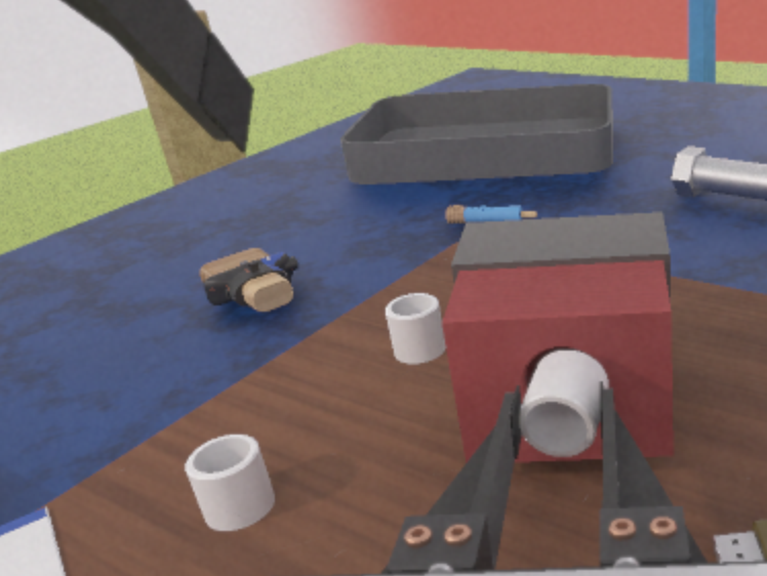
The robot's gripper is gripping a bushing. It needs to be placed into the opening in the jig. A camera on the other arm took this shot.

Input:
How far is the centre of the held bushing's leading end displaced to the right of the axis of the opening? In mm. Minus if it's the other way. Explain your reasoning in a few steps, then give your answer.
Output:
Leading end at x=571, y=381, opening at x=562, y=380
Gap along the axis ≈ 2.8 mm
Pushed straight in, it lands at x=571, y=375
Its miss has a component of 9.2 px to the right
Scale that way ≈ 3.31 px/mm
Offset = 9.2 / 3.31 = 2.8 mm
Final answer: 2.8
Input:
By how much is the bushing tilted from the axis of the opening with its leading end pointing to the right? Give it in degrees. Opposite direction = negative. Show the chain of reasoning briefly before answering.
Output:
Leading end at x=571, y=381
20 mm back along its center line: x=557, y=422
If it were straight, that would be at x=569, y=422
The difference has a component of 11.9 px to the left
At about 3.61 px/mm, that's 11.9 / 3.61 = 3.3 mm
Its rear end leans asin(3.3 / 20) = 9° that way, so its leading end points to the right
Final answer: 9
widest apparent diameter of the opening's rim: 74 px
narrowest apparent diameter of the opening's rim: 61 px
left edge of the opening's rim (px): x=525, y=378
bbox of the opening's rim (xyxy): [525, 349, 599, 410]
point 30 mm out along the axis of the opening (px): x=558, y=443
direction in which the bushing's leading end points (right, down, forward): [0.19, -0.50, 0.85]
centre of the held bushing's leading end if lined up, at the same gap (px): x=562, y=385
